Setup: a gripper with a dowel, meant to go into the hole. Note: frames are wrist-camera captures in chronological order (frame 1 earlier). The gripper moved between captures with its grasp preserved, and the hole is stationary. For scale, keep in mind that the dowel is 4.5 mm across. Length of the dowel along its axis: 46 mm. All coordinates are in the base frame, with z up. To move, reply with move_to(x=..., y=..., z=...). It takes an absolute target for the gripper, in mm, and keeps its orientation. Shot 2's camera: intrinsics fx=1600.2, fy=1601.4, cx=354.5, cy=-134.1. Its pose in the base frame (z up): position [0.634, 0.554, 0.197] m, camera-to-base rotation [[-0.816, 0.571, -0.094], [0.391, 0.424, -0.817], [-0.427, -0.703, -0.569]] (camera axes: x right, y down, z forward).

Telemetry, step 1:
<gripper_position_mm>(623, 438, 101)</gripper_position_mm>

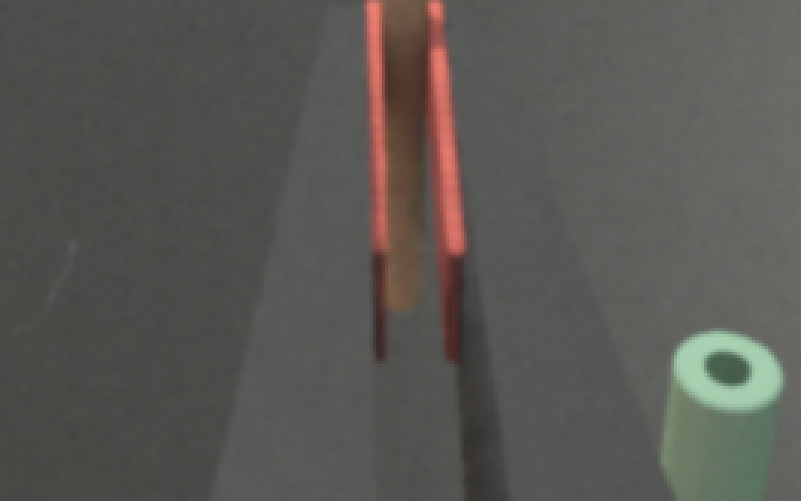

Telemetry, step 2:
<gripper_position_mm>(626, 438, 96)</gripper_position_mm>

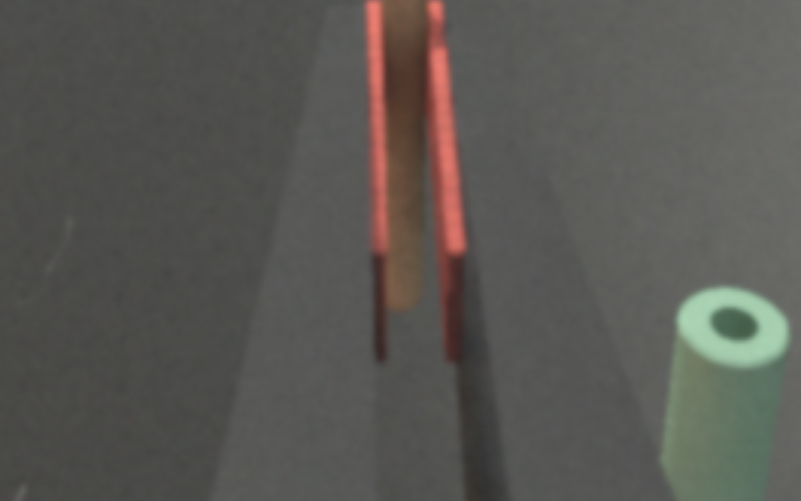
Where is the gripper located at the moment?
(626, 438, 96)

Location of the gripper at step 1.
(623, 438, 101)
